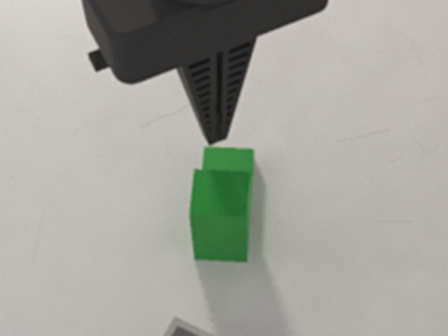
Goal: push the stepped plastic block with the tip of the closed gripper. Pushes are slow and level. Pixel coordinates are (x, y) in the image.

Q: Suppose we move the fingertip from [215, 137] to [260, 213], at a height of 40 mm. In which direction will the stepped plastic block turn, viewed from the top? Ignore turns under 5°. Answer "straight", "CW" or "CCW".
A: CW
